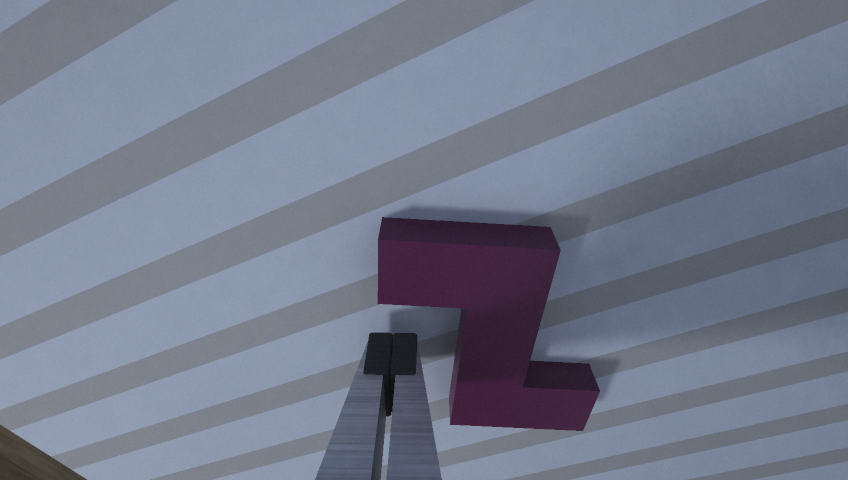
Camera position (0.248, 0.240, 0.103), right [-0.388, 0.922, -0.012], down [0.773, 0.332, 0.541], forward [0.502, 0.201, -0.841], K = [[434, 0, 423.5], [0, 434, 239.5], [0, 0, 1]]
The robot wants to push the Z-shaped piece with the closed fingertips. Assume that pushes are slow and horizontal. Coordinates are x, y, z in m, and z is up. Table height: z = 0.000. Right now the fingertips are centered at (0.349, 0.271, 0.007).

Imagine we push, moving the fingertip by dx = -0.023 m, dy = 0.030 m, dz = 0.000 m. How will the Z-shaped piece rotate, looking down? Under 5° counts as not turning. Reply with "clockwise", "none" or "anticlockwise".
none

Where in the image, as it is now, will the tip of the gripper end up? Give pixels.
(513, 332)

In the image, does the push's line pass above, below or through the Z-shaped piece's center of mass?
Through it
